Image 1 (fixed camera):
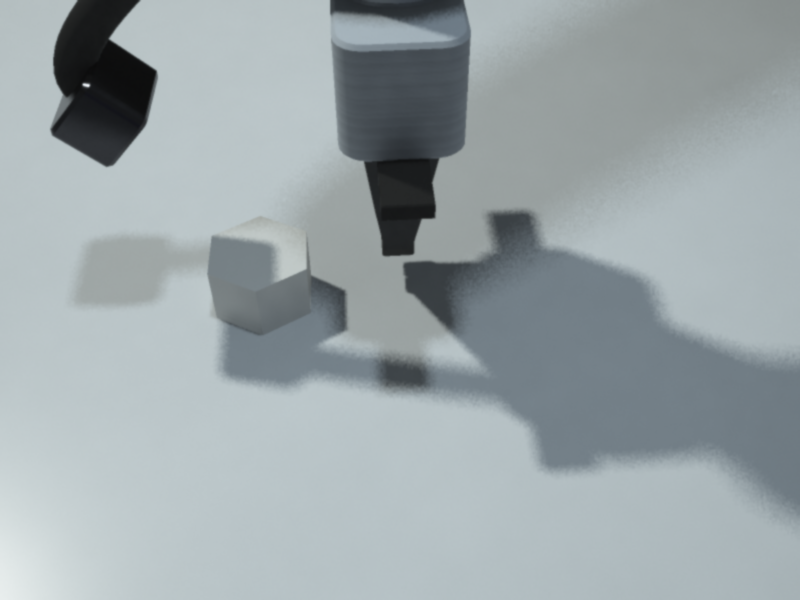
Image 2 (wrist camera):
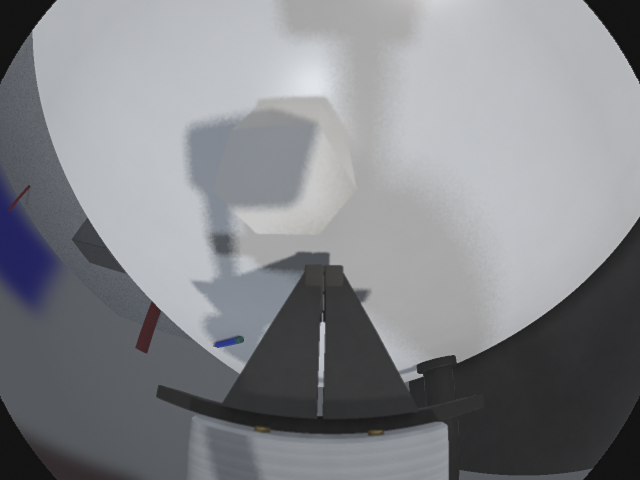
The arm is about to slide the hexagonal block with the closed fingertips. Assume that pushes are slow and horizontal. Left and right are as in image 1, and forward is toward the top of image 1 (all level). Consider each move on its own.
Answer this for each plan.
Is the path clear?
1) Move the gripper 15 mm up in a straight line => Yes
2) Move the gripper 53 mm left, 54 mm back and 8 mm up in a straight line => No
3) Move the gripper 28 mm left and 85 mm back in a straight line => Yes
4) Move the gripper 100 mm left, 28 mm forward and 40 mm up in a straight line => Yes
